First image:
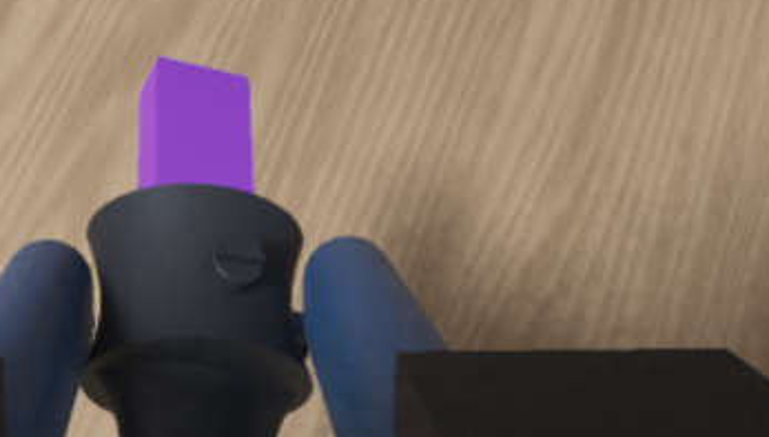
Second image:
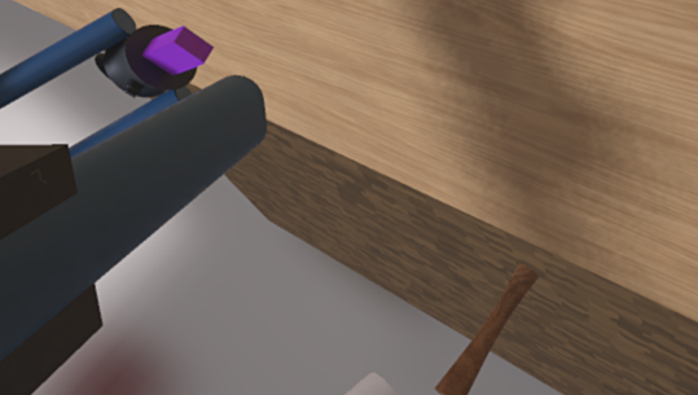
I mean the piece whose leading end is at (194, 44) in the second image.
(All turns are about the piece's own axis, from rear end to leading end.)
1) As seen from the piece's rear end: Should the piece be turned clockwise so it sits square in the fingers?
no
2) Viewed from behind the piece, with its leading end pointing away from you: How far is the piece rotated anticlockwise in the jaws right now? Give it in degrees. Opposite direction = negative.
-20
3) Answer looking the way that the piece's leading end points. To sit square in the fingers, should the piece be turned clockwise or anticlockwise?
anticlockwise
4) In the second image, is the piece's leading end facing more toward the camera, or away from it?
toward
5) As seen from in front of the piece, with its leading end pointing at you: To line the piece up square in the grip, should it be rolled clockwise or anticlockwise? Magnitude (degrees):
20° clockwise
